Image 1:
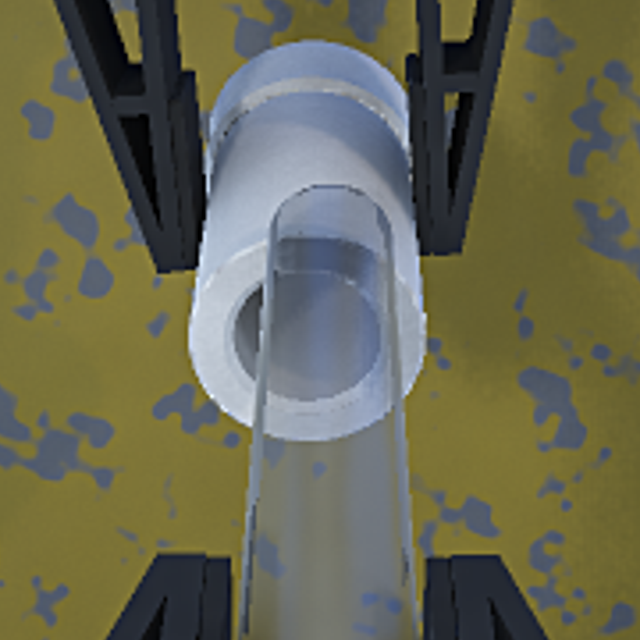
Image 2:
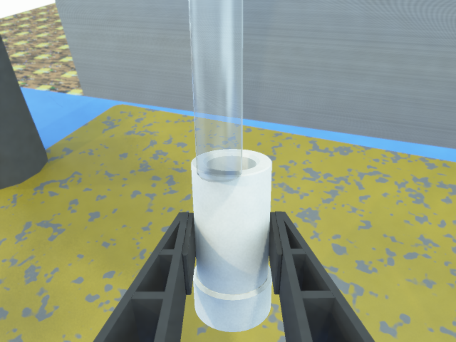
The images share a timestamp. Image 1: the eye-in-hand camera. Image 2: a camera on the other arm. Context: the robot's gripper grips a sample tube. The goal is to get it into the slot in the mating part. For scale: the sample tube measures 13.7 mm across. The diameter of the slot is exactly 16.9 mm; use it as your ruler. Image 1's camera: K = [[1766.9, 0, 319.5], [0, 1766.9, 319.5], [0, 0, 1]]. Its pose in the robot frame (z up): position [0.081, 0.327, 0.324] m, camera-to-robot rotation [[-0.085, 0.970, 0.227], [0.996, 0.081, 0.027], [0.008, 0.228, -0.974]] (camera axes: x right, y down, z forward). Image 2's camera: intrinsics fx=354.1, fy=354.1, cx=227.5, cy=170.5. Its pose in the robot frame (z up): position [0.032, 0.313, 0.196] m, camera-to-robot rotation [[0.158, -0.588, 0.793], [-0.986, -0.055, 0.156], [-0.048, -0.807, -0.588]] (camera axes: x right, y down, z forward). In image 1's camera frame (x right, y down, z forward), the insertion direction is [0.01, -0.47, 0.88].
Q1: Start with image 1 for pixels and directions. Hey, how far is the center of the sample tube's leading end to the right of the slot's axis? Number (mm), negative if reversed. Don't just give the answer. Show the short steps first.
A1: Tip at (330, 237), slot at (307, 342)
Gap along the axis ≈ 0.3 mm
Pushed straight in, it lands at (330, 236)
Its miss has a component of 21.3 px to the right
Scale that way ≈ 8.94 px/mm
Offset = 21.3 / 8.94 = 2.4 mm
=> 2.4
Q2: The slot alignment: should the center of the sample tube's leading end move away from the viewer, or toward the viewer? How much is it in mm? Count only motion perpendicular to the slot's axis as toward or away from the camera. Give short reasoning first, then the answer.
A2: Image 1: tip at (330, 237), slot at (307, 342)
Image 2: tip at (219, 174), slot at (231, 160)
Let g be the gap along the axis, d the offset away from image 1's camera, and s the offset to the right in image 1
s ≈ 2.4 mm
In image 1 it looks -11.6 mm out along the axis: 0.49 g + 0.87 d - 0.01 s = -11.6
In image 2 it looks -4.1 mm out along the axis: 0.94 g + 0.33 d + 0.03 s = -4.1
Solving: g = 0.3 mm, d = -13.5 mm
=> Away, 13.5 mm
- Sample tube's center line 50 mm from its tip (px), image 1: (328, 492)
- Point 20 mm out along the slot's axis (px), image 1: (304, 436)
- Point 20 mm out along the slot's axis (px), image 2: (230, 101)
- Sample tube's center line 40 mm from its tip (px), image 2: (216, 31)
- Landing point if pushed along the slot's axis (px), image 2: (219, 175)
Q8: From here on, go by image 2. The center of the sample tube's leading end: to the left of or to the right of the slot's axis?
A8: Left
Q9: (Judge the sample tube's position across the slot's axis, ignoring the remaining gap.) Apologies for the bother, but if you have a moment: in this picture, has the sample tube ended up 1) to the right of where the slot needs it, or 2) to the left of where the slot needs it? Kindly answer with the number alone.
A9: 2
